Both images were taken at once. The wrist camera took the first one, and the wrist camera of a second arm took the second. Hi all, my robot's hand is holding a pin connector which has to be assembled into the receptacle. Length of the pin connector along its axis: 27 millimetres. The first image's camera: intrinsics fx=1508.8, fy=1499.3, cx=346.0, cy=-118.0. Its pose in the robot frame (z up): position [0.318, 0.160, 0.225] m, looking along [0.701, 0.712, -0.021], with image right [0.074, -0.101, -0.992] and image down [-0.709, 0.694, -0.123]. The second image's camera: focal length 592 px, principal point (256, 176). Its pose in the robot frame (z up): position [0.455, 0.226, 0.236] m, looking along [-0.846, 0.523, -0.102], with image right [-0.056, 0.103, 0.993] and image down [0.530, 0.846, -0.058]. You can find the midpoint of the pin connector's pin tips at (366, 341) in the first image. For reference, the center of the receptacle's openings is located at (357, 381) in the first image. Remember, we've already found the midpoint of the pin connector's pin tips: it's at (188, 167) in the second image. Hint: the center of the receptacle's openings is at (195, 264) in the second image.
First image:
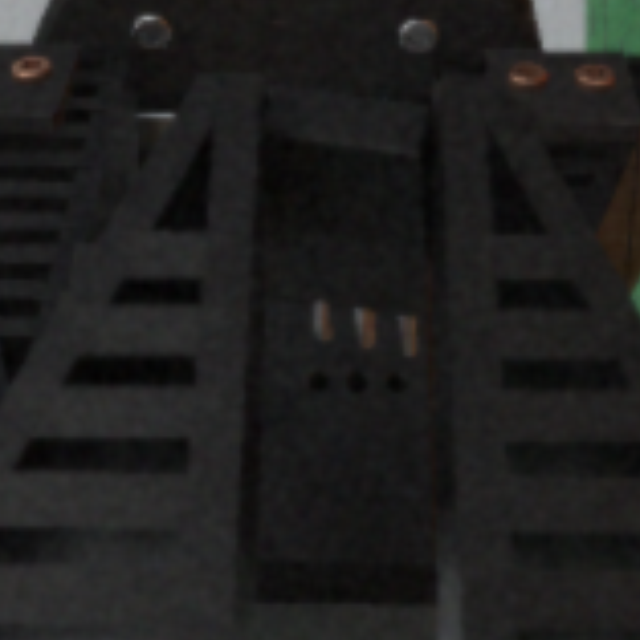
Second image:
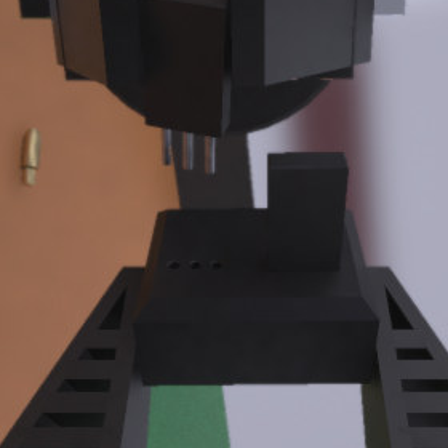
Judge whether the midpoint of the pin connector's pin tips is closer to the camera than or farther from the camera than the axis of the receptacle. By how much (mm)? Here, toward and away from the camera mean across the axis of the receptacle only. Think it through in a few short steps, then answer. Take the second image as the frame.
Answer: The second image: tip at (188, 167), receptacle at (195, 264)
The first image: tip at (366, 341), receptacle at (357, 381)
Let g be the gap along the axis, d the offset away from the second image's camera, and s the offset to the right in the second image
s ≈ 0.0 mm
In the second image it looks 15.0 mm out along the axis: 0.76 g + 0.65 d = 15.0
In the first image it looks 3.1 mm out along the axis: 0.44 g - 0.89 d - 0.12 s = 3.1
Solving: g = 16.0 mm, d = 4.4 mm
Answer: 4.4 mm farther
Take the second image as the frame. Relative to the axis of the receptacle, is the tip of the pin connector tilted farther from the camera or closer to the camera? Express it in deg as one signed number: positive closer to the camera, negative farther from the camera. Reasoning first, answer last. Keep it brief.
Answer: Tip at (188, 167)
20 mm back along its center line: (187, 47)
If it were straight, that would be at (178, 42)
The difference has a component of 4.8 px closer to the camera
At about 2.51 px/mm, that's 4.8 / 2.51 = 1.9 mm
Its rear end leans asin(1.9 / 20) = 5° that way, so its tip points farther from the camera
Answer: -5
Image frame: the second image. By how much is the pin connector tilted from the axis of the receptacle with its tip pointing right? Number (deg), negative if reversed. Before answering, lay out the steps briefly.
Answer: Tip at (188, 167)
20 mm back along its center line: (187, 47)
If it were straight, that would be at (178, 42)
The difference has a component of 8.0 px right
At about 7.4 px/mm, that's 8.0 / 7.4 = 1.1 mm
Its rear end leans asin(1.1 / 20) = 3° that way, so its tip points left
Answer: -3
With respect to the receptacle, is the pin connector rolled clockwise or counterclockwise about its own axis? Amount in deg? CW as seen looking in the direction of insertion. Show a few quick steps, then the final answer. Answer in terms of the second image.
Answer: Across its tip, its midline runs from (162, 162) to (213, 172)
Matched to the receptacle, that would run from (161, 165) to (214, 168)
So it's rolled about 13° clockwise
Answer: 13° clockwise
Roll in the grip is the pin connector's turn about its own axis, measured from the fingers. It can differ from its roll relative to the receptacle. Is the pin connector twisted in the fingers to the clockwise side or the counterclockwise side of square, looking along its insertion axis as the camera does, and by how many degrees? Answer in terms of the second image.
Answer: the clockwise side, 13 degrees
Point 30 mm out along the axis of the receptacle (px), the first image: (361, 197)
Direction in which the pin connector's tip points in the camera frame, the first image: [0.06, 0.76, 0.64]
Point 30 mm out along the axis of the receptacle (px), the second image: (182, 95)
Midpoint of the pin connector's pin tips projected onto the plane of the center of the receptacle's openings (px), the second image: (194, 247)
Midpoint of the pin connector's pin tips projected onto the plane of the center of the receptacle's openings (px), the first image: (364, 429)
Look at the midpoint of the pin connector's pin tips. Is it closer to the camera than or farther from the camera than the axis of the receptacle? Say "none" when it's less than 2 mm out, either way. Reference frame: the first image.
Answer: Closer
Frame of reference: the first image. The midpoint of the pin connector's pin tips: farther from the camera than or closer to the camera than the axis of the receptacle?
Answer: Closer
